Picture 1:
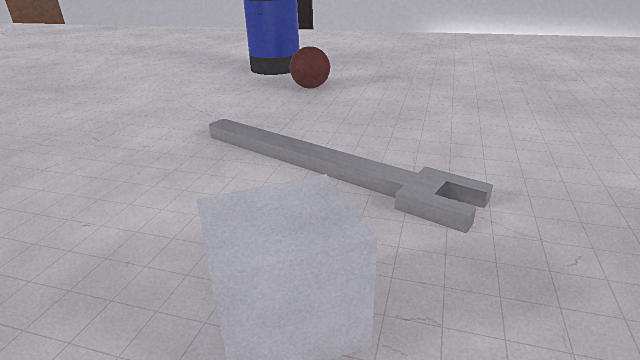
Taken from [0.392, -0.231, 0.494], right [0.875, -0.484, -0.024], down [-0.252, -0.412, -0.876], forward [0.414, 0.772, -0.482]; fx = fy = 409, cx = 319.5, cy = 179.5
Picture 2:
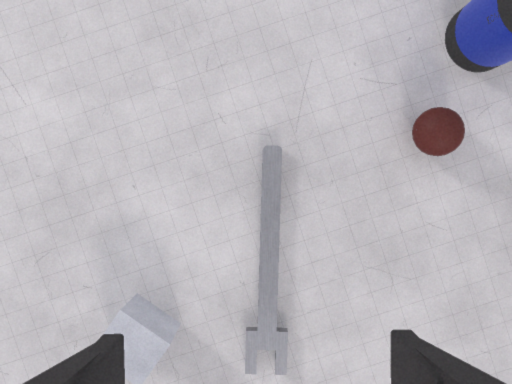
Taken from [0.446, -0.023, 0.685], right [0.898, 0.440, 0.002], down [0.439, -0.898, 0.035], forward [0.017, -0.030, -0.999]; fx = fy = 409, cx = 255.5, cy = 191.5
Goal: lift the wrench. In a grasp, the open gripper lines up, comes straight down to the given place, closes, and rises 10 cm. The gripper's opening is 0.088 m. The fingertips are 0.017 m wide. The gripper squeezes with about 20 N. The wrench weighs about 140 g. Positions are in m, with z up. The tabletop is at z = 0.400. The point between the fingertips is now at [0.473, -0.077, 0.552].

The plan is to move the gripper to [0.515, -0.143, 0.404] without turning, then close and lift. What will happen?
It's held firmly, and lifts cleanly.

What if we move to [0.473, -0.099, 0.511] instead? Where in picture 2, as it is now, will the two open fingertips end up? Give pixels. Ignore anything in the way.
[133, 365] and [336, 362]

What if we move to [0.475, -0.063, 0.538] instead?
[158, 313] and [399, 309]
